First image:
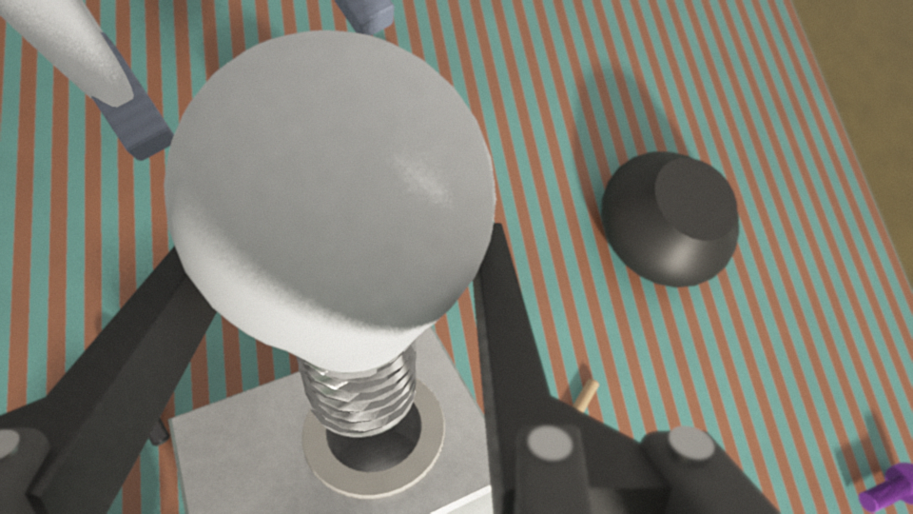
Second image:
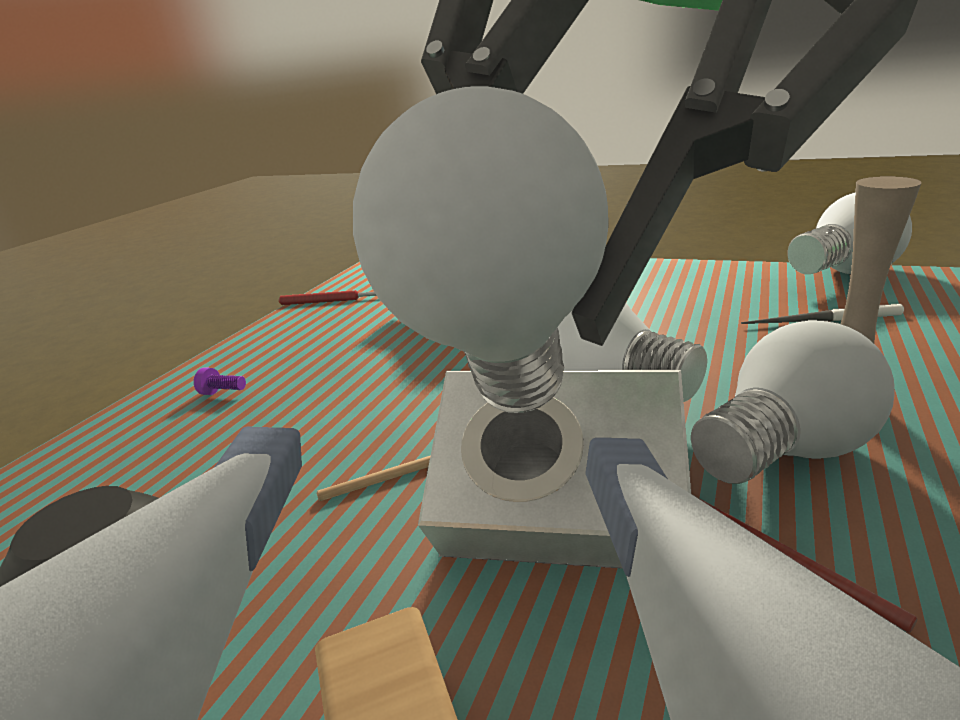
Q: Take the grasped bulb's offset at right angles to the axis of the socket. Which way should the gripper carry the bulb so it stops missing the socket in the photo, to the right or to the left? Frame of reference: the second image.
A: It should carry it to the left.
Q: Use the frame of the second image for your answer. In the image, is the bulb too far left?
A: No
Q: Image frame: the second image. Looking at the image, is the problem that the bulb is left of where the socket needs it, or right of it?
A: It's right of it.
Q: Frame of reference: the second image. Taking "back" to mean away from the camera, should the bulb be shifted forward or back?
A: forward
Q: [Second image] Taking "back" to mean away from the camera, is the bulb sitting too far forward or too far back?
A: too far back
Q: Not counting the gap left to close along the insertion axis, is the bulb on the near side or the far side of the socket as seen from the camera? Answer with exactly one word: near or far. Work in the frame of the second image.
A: far
